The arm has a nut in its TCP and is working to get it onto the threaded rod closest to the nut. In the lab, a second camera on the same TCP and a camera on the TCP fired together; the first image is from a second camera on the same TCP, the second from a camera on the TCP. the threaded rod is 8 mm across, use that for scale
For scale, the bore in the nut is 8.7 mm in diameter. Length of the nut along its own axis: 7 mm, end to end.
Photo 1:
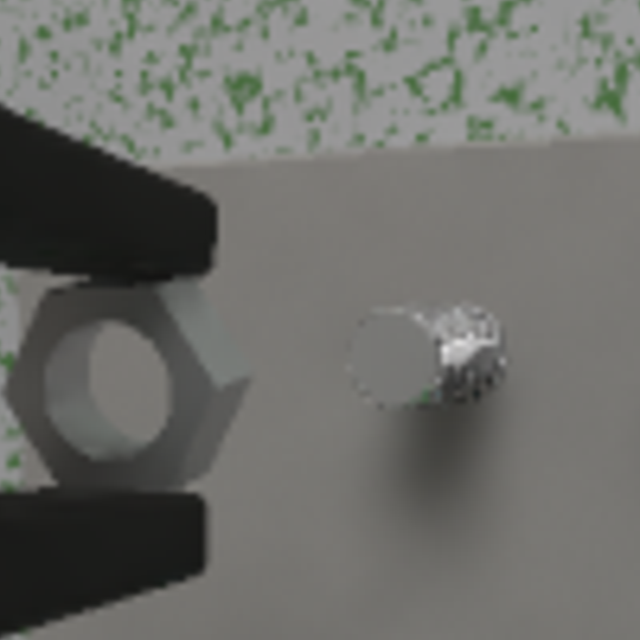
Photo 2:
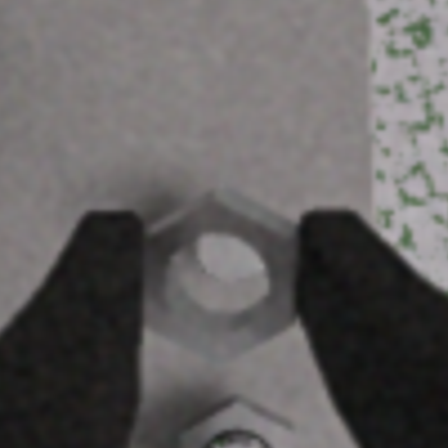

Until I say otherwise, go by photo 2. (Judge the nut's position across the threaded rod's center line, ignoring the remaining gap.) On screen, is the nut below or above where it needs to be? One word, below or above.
above
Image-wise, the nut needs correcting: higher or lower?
Lower
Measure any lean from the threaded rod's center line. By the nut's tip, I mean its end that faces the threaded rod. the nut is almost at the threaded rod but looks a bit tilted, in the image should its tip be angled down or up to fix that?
its tip should be angled down.
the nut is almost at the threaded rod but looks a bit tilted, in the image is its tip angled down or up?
its tip is angled up.
